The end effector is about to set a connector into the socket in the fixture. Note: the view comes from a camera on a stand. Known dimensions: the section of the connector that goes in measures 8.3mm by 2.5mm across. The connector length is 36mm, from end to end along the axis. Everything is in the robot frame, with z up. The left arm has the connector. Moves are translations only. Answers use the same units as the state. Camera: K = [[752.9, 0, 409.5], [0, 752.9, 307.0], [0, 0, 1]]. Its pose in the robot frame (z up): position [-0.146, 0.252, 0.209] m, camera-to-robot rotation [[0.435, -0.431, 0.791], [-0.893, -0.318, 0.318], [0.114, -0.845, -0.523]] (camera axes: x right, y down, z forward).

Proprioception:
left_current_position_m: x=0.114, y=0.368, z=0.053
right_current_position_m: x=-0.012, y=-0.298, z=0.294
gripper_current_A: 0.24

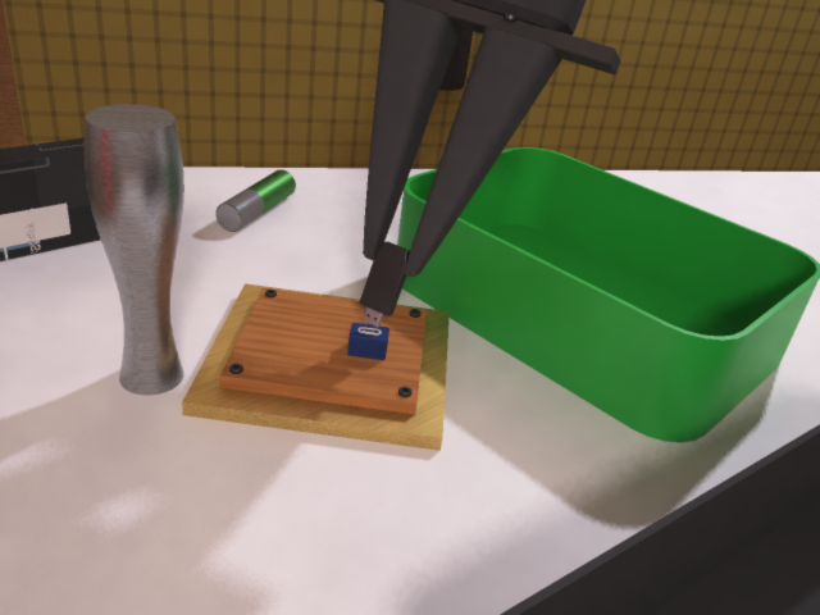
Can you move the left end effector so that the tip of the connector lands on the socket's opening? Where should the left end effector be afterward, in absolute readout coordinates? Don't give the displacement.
x=0.114, y=0.368, z=0.049
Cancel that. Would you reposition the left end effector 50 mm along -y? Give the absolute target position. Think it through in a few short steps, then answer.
Now at x=0.114, y=0.368, z=0.053
Move by x=0.000, y=-0.050, z=0.000
x: 0.114 + 0.000 = 0.114
y: 0.368 - 0.050 = 0.318
z: 0.053 + 0.000 = 0.053
=> x=0.114, y=0.318, z=0.053
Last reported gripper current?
0.24 A
